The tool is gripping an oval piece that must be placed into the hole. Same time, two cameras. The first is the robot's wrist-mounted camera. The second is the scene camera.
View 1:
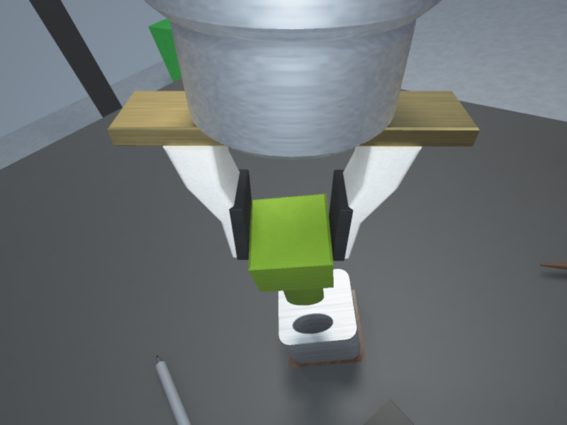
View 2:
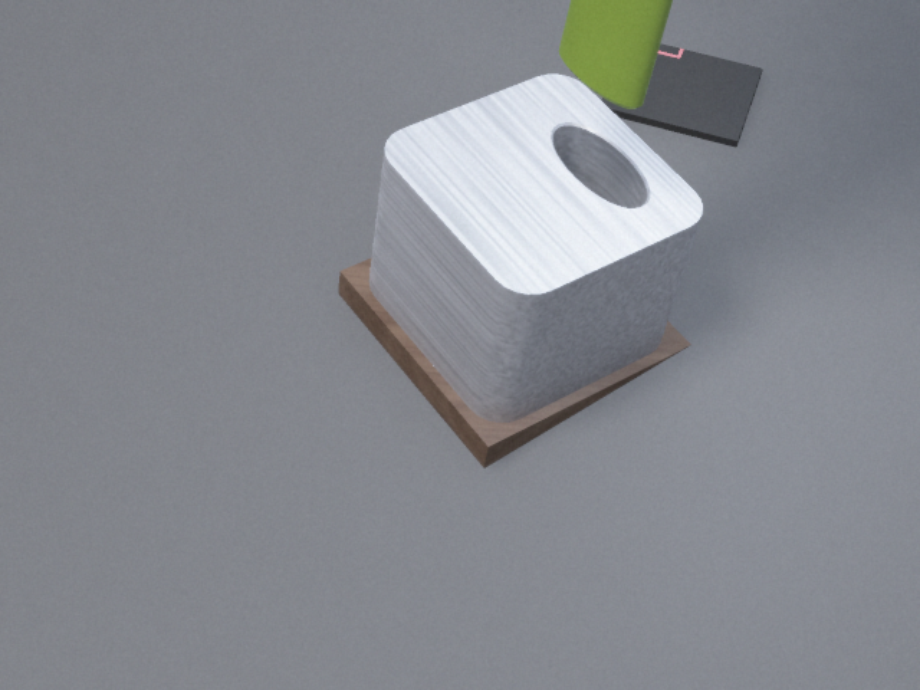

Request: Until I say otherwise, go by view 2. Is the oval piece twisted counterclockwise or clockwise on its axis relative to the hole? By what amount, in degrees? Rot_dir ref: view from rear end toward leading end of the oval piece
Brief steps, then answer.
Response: Across its leading end, its midline runs from [567, 54] to [632, 108]
Matched to the hole, that would run from [566, 54] to [632, 108]
So it's rolled about 1° clockwise
Answer: clockwise, 1 degree
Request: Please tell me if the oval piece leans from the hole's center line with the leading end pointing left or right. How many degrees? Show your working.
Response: Leading end at [598, 81]
10 mm back along its center line: [612, 31]
If it were straight, that would be at [609, 36]
The difference has a component of 1.2 px right
At about 5.77 px/mm, that's 1.2 / 5.77 = 0.2 mm
Its rear end leans asin(0.2 / 10) = 1° that way, so its leading end points left
Answer: left, 1 degree
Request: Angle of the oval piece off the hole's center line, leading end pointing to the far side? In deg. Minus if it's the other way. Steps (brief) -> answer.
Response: If it were straight, the oval piece would be seen about 51° from end-on
It's seen about 61° from end-on
Its rear end leans 61 - 51 = 10° to the far side, so its leading end points to the near side
Answer: -10
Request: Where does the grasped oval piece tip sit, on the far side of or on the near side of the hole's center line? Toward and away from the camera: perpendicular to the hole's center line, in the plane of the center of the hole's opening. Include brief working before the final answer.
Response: View 2: leading end at [598, 81], hole at [600, 164]
View 1: leading end at [305, 298], hole at [312, 323]
Let g be the gap along the axis, d the offset away from view 2's camera, and s the offset to the right in view 2
s ≈ -3.8 mm
In view 2 it looks 14.2 mm out along the axis: 0.74 g + 0.67 d + 0.01 s = 14.2
In view 1 it looks 14.0 mm out along the axis: 0.4 g - 0.84 d - 0.37 s = 14.0
Solving: g = 22.9 mm, d = -4.1 mm
Answer: near side
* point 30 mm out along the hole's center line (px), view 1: [303, 302]
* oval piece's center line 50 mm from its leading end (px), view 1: [297, 263]
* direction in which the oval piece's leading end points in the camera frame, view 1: [0.13, 0.52, 0.84]
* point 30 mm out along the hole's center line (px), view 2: [631, 40]
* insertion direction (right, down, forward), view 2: [-0.12, 0.65, 0.75]
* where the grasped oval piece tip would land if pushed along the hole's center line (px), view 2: [576, 174]
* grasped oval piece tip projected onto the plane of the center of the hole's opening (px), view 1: [311, 314]
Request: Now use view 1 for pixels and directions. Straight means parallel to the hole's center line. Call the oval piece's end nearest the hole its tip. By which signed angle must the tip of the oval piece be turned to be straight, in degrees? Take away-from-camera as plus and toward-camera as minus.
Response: -9°
